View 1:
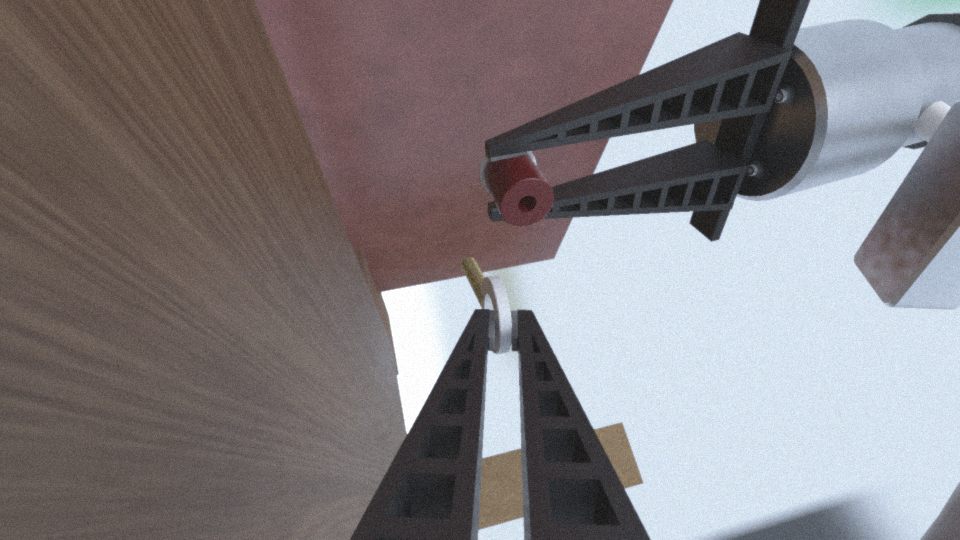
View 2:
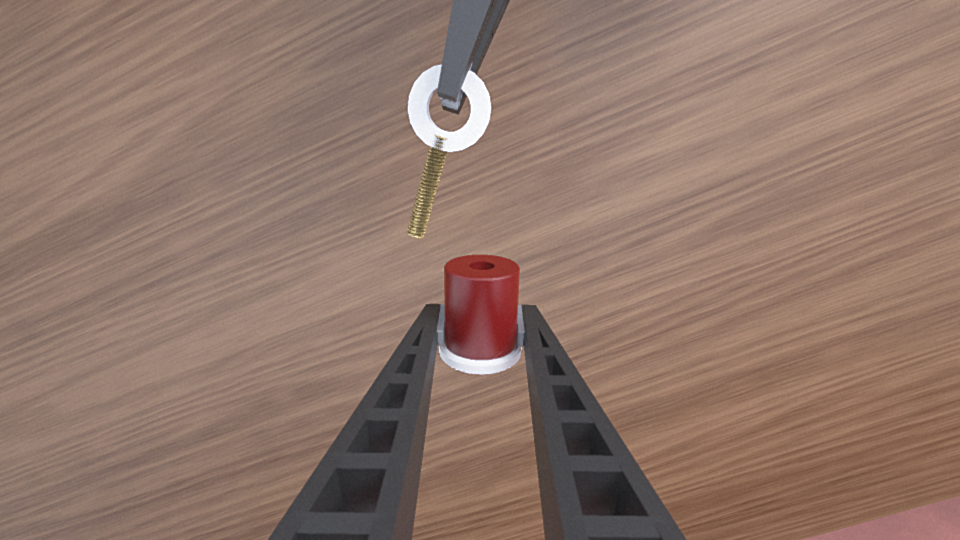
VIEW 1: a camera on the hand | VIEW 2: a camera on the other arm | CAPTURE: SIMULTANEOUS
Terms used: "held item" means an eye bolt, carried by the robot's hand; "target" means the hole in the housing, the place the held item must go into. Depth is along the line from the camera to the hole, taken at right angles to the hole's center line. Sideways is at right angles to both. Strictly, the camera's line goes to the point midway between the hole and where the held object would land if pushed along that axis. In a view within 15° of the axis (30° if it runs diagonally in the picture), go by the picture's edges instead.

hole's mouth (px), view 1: (527, 204)
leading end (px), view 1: (468, 264)
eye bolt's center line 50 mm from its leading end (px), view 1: (504, 331)
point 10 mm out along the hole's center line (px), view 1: (536, 219)
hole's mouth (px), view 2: (482, 265)
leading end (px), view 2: (415, 235)
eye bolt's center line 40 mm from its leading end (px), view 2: (449, 109)
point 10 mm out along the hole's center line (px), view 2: (482, 230)
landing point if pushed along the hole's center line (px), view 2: (415, 240)
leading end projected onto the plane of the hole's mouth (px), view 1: (467, 261)

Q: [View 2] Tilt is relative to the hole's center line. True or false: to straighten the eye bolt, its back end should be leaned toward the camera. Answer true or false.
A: false

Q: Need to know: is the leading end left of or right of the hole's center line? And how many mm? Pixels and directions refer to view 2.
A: left, 20 mm

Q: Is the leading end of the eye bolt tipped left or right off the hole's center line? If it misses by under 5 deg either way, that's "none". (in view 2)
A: left

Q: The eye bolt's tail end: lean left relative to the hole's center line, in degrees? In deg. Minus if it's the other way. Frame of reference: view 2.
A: -16

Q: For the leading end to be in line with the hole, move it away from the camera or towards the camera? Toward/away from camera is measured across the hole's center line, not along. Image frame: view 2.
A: towards

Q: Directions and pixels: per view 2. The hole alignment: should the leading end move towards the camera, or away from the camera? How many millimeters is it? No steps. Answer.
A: towards, 25 mm

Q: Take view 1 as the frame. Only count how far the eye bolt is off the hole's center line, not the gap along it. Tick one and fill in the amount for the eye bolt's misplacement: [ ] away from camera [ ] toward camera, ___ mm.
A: Away from camera, 13 mm
